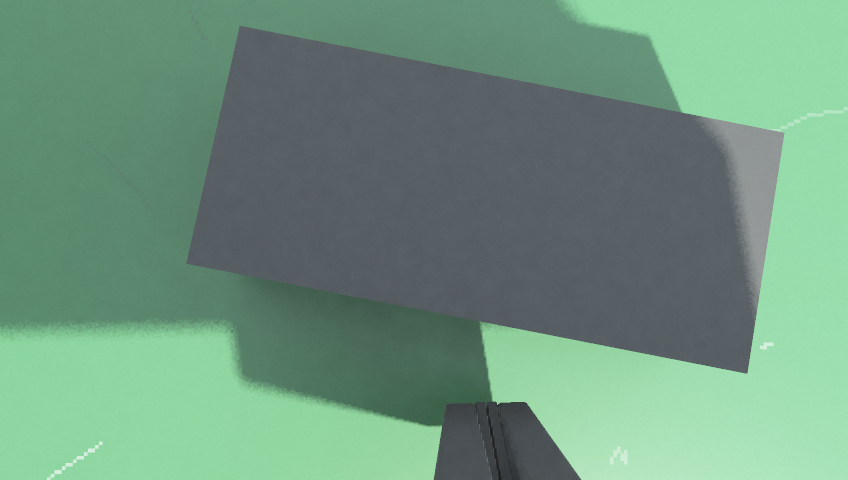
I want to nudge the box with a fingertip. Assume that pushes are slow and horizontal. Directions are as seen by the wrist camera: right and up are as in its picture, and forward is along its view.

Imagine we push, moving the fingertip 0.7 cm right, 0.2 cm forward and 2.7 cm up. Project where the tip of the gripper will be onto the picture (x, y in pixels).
[531, 257]

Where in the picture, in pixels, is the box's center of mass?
[480, 208]

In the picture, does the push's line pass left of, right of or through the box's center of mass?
Right of it

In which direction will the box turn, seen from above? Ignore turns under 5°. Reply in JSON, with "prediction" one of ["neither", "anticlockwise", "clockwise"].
{"prediction": "anticlockwise"}
